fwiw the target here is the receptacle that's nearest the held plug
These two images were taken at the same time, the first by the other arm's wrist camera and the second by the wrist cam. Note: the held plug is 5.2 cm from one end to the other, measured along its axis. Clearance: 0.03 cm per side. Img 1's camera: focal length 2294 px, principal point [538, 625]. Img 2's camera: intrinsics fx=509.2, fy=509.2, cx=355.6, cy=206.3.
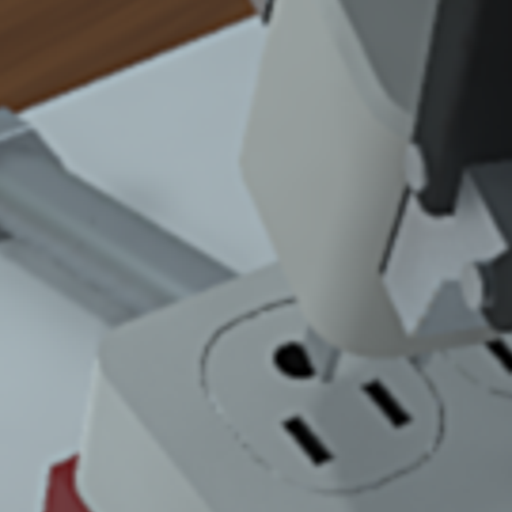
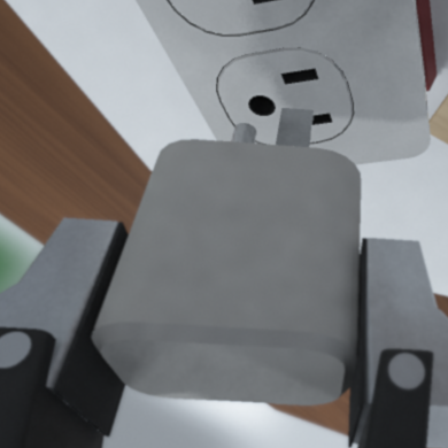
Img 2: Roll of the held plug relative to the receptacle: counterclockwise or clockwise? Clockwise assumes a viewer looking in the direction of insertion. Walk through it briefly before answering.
Across its tip, its midline runs from [234, 128] to [312, 134]
Matched to the receptacle, that would run from [237, 136] to [311, 126]
So it's rolled about 16° clockwise
Answer: Clockwise
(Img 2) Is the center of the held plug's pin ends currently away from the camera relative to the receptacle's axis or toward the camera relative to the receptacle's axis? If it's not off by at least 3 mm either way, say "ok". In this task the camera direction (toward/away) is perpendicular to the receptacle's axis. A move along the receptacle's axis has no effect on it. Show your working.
Img 2: tip at [273, 131], receptacle at [286, 102]
Img 1: tip at [350, 324], receptacle at [324, 393]
Let g be the gap along the axis, d the offset away from img 2's camera, and s the offset to the right in img 2
s ≈ -1.6 mm
In img 2 it looks 6.5 mm out along the axis: 0.66 g + 0.76 d + 0.01 s = 6.5
In img 1 it looks 9.0 mm out along the axis: 0.65 g - 0.31 d - 0.7 s = 9.0
Solving: g = 11.5 mm, d = -1.4 mm
Answer: ok
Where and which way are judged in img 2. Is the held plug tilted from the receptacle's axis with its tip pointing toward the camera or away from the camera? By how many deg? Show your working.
Tip at [273, 131]
50 mm back along its center line: [232, 362]
If it were straight, that would be at [232, 362]
The difference has a component of 0.0 px away from the camera
At about 2.46 px/mm, that's 0.0 / 2.46 = 0.0 mm
Its tail end leans asin(0.0 / 50) = 0° that way
Answer: 0°
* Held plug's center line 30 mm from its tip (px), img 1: [402, 153]
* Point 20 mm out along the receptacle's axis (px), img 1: [355, 289]
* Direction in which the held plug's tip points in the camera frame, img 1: [-0.26, 0.54, 0.80]
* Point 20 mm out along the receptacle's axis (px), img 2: [275, 166]
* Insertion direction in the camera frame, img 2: [0.02, -0.78, 0.62]
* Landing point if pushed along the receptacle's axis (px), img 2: [280, 96]
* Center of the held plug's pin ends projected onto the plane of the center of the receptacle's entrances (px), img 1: [332, 383]
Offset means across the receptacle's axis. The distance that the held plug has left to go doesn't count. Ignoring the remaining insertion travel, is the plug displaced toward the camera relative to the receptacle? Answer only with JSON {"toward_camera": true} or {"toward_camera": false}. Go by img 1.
{"toward_camera": false}
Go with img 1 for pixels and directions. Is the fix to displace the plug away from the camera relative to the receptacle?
No
